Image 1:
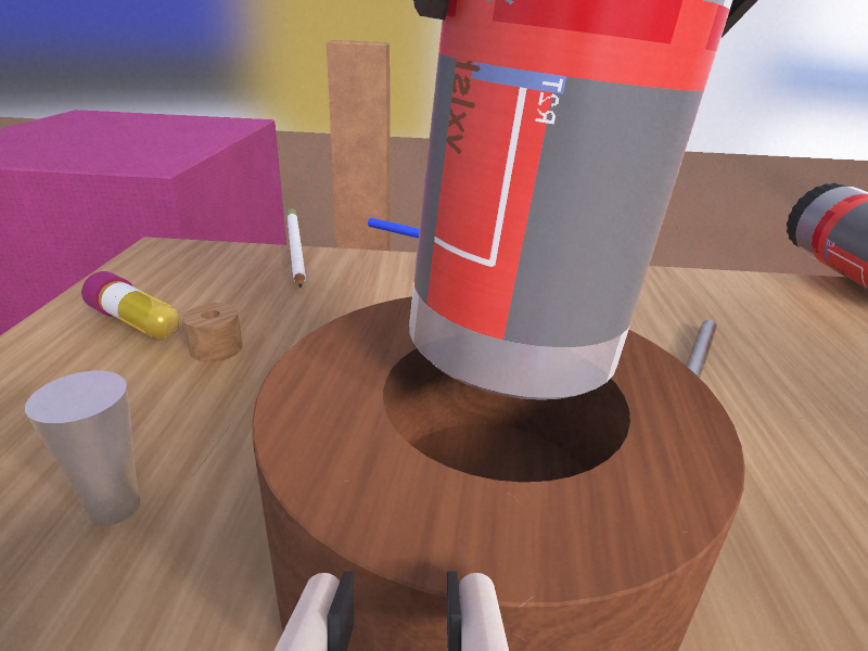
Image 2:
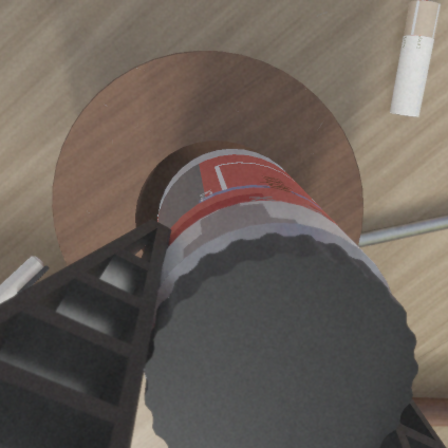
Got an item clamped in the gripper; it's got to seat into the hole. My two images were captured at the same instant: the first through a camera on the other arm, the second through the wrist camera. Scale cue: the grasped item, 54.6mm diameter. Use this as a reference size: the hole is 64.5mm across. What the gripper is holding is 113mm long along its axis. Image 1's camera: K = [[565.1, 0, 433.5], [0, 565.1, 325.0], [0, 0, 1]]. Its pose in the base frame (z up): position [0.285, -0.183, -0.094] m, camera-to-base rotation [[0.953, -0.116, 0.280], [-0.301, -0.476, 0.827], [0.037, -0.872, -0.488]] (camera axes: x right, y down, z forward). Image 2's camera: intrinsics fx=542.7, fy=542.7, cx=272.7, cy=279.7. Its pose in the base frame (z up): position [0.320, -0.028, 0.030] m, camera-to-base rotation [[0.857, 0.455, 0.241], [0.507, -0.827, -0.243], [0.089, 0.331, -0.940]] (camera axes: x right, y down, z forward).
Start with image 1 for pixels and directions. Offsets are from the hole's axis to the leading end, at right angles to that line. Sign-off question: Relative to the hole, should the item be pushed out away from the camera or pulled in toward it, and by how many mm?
In toward the camera, 7 mm

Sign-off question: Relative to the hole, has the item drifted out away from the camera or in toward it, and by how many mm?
Out away from the camera, 7 mm

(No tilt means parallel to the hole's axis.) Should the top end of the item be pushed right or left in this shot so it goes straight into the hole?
Left.
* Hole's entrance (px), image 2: (217, 223)
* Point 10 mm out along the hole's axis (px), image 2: (217, 229)
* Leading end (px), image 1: (510, 343)
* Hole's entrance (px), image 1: (504, 393)
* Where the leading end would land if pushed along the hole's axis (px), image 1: (506, 379)
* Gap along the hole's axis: 12 mm
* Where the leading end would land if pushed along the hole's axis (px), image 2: (231, 215)
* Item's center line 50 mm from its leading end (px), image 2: (247, 268)

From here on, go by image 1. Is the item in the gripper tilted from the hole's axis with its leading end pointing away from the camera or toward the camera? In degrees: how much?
Toward, 2°

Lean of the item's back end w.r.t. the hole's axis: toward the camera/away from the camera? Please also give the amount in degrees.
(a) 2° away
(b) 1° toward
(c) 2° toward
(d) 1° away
a
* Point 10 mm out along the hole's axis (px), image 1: (508, 362)
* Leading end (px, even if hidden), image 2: (232, 221)
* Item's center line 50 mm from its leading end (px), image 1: (550, 151)

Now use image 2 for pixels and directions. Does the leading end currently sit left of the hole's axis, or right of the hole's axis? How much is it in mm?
Right, 6 mm
